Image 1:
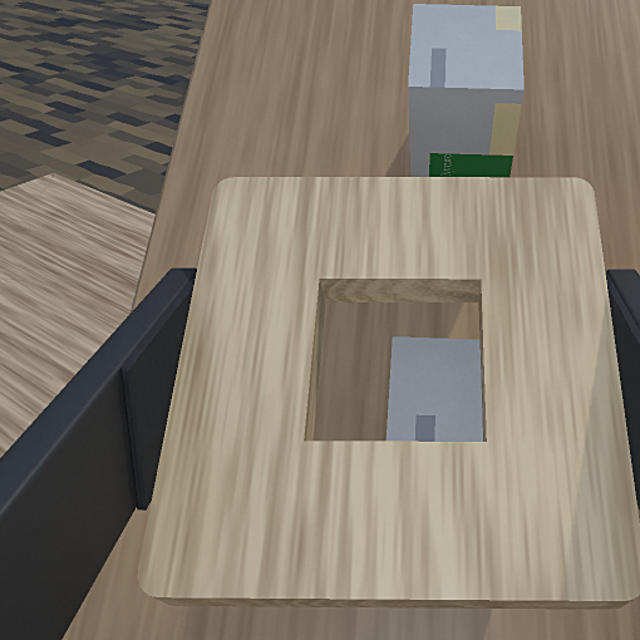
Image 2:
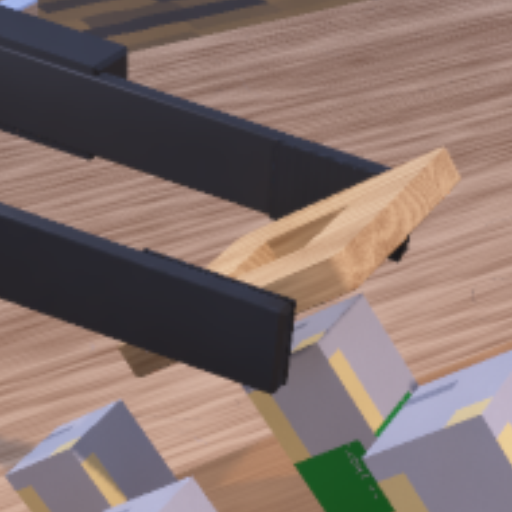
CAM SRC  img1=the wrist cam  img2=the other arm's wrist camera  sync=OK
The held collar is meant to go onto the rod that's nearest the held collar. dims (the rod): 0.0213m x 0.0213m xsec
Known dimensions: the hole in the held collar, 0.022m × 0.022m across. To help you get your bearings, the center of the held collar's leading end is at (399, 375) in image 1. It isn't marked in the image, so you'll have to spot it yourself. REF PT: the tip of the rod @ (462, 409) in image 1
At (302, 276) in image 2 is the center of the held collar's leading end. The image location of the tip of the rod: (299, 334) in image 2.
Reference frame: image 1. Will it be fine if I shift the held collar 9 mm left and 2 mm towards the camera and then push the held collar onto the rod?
Not yet. That move goes the wrong way. Shift the held collar 9 mm right and 2 mm towards the camera. Then guide it straight on.
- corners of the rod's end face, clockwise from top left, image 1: (392, 336), (534, 341), (540, 490), (383, 484)
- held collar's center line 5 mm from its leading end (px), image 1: (398, 361)
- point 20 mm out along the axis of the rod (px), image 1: (469, 359)
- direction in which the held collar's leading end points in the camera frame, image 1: [0.01, 0.57, 0.82]
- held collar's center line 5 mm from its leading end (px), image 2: (289, 254)
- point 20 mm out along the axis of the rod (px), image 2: (242, 246)
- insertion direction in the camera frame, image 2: [0.48, 0.79, 0.39]
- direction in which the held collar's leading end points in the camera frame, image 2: [0.45, 0.80, 0.39]
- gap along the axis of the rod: 8 mm
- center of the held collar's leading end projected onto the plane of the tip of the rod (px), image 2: (324, 311)
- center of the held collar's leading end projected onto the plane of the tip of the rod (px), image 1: (401, 395)
